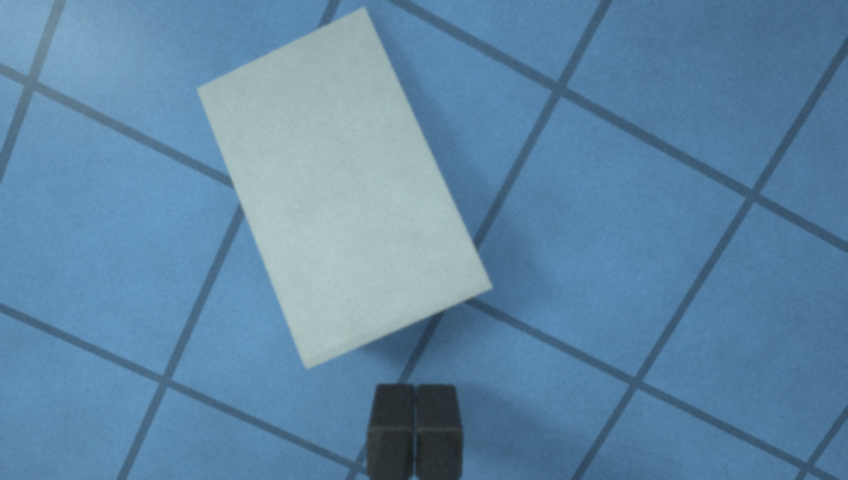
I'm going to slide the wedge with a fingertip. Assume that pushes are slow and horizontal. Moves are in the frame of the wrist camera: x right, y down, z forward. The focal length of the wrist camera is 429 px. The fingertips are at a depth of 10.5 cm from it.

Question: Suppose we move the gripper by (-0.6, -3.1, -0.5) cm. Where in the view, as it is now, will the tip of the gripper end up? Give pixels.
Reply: (390, 281)

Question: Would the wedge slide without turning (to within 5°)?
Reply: Yes

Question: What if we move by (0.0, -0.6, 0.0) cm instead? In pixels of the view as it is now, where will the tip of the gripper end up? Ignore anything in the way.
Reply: (415, 382)

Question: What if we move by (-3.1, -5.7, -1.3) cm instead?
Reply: (272, 163)

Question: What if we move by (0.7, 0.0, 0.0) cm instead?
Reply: (443, 405)
